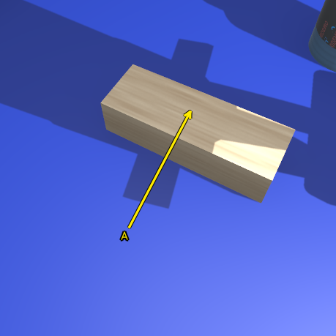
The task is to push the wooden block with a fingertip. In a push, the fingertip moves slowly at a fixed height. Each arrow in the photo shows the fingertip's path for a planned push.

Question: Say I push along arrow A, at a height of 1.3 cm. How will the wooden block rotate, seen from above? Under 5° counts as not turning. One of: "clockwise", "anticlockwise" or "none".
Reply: clockwise
